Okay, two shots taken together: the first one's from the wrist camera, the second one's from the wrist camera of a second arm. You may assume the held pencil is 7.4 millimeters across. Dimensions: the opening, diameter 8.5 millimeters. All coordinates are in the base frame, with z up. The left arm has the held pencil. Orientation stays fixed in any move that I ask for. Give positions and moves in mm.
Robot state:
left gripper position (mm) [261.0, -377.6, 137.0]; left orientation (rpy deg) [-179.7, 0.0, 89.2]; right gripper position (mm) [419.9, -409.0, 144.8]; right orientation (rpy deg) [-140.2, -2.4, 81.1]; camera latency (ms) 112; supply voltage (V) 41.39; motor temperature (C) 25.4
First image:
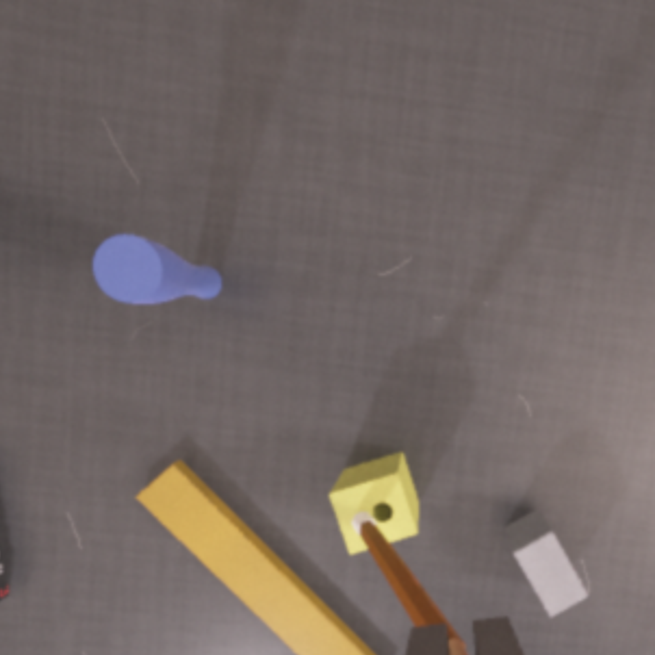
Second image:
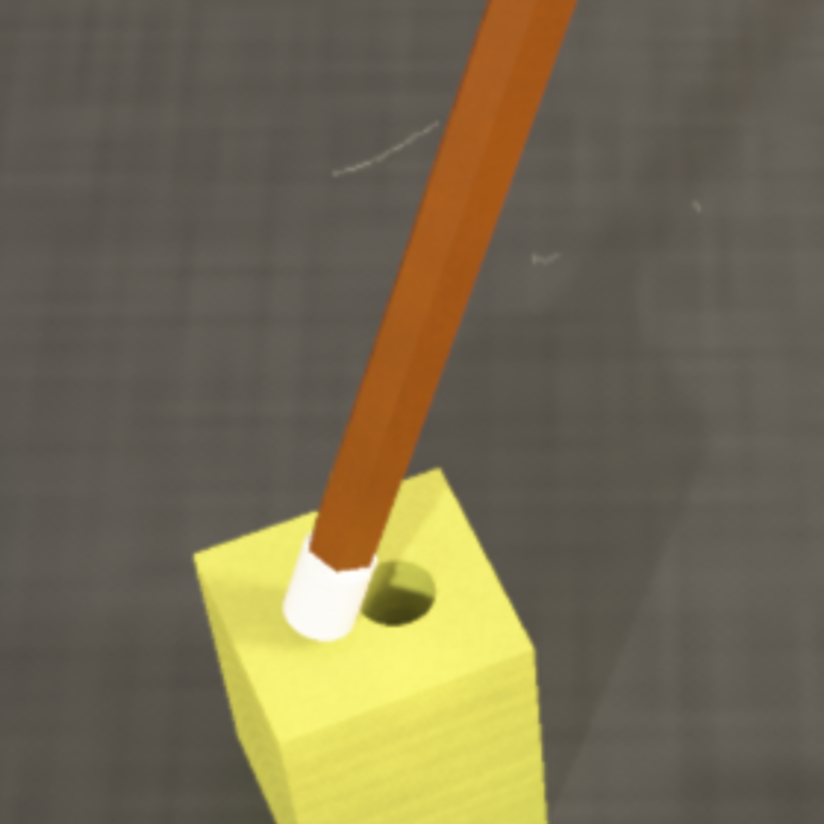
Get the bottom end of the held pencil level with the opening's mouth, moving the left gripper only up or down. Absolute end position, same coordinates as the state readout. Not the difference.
[261.0, -377.6, 136.0]
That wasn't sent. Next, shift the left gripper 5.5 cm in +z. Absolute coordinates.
[261.0, -377.6, 192.0]
